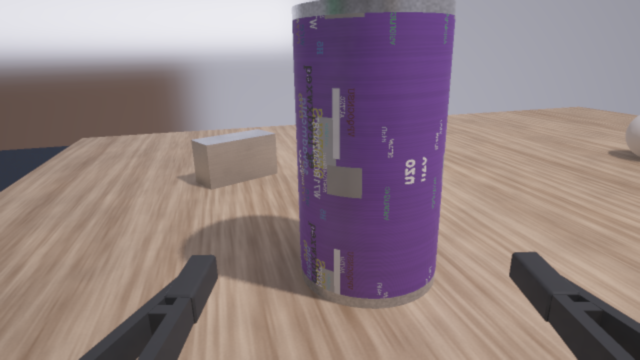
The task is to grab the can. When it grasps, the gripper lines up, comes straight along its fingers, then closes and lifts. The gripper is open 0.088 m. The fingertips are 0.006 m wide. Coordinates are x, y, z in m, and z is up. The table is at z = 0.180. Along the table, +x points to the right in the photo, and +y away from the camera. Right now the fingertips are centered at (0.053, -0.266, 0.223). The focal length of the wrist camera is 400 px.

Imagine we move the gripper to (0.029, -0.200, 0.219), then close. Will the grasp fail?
Yes
